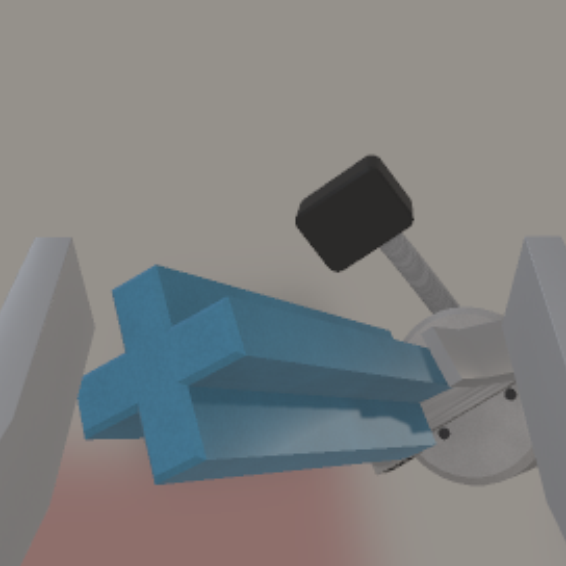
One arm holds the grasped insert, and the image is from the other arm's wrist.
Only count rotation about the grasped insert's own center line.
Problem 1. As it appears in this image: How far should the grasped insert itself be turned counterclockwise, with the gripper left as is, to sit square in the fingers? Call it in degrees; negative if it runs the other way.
5
